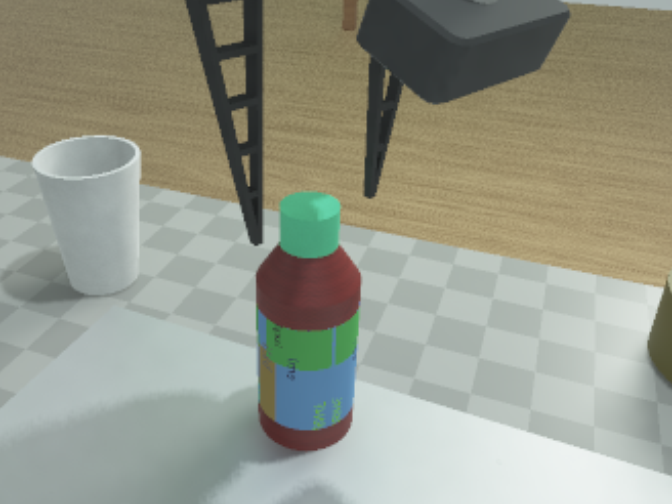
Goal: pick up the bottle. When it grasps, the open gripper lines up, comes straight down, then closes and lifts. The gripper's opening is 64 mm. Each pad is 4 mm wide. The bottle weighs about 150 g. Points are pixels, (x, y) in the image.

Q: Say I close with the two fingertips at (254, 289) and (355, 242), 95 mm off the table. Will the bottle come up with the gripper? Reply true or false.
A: true
